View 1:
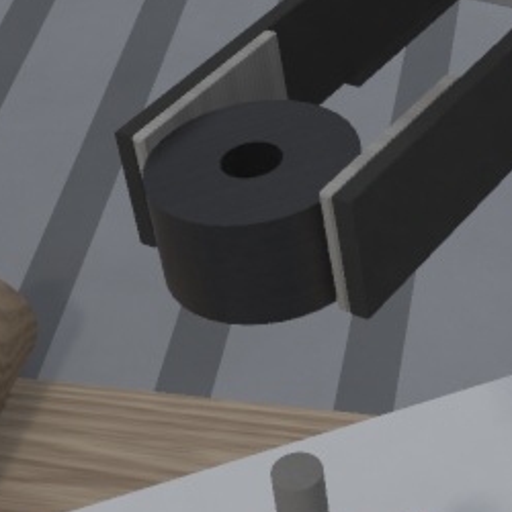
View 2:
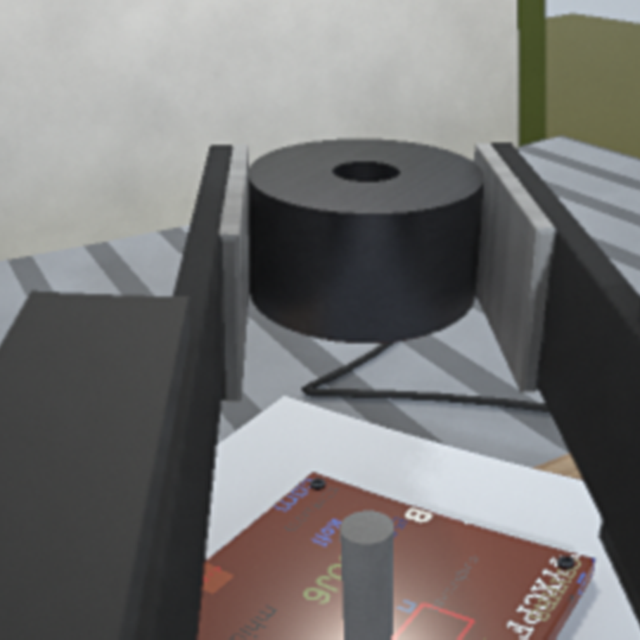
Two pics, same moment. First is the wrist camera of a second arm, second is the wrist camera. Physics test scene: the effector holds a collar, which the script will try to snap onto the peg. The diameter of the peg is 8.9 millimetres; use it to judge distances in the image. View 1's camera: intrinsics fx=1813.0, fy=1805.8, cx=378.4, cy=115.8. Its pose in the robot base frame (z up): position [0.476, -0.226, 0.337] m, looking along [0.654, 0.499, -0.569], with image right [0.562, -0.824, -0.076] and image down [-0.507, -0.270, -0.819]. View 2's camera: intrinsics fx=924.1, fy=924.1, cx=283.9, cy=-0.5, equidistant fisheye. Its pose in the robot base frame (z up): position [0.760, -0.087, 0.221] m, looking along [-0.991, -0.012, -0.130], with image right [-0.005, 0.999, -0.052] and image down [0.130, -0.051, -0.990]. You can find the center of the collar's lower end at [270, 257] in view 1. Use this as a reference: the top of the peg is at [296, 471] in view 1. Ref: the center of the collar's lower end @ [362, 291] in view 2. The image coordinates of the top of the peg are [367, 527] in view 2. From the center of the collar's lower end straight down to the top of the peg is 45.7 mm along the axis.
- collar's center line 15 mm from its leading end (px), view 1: [255, 178]
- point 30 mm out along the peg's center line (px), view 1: [277, 337]
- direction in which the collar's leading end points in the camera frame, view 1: [0.12, 0.83, 0.54]
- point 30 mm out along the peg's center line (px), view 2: [364, 379]
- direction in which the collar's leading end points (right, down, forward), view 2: [0.00, 0.99, 0.13]
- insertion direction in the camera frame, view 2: [0.05, 0.99, 0.13]
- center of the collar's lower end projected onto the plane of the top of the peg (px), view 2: [367, 530]
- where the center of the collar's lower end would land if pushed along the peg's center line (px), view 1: [300, 467]
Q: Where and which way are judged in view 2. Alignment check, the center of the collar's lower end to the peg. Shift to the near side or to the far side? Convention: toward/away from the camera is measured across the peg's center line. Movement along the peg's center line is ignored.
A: far side
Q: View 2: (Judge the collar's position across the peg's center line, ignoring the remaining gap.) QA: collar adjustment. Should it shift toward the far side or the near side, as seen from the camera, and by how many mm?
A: Far side, 0.9 mm
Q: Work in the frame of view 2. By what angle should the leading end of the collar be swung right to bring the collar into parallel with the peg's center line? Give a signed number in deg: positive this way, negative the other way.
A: 3.1
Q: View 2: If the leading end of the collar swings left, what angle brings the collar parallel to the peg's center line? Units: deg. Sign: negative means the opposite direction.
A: -3.1
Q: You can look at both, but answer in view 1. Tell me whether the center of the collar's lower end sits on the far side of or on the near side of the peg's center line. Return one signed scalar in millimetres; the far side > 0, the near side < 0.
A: 0.7
